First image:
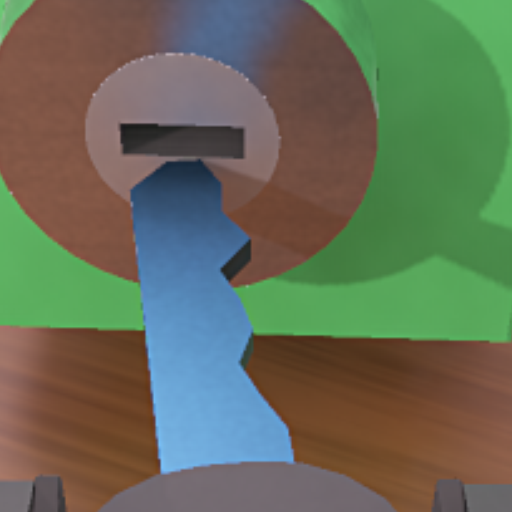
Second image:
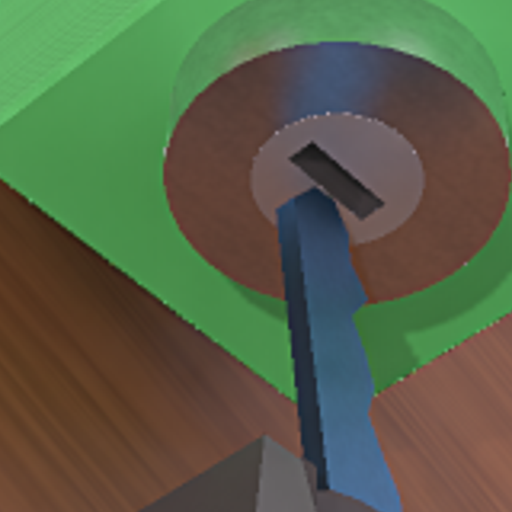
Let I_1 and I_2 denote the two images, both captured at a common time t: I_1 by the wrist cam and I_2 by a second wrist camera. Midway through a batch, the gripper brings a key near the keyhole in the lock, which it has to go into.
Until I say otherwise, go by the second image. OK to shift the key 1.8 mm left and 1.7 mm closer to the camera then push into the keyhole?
Not yet. That move goes the wrong way. Tilt the key's back end 6° left and 7° closer to the camera, pivoting on its tip. Shift the key 1.8 mm right and 1.7 mm closer to the camera. Then push it straight in.
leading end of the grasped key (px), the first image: (183, 171)
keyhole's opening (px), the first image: (182, 140)
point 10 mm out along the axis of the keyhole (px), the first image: (173, 229)
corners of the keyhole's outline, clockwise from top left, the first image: (119, 122), (244, 126), (244, 158), (122, 154)
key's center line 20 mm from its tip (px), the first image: (211, 359)
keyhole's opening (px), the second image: (337, 181)
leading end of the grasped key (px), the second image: (315, 199)
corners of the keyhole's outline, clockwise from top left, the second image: (287, 158), (312, 140), (386, 204), (361, 220)
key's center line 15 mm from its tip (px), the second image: (334, 341)
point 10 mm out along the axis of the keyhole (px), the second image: (337, 263)
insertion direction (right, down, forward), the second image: [0.01, -0.59, 0.81]
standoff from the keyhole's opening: 0.4 mm
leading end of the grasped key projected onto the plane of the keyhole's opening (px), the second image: (315, 196)
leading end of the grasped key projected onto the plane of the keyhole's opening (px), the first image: (184, 168)
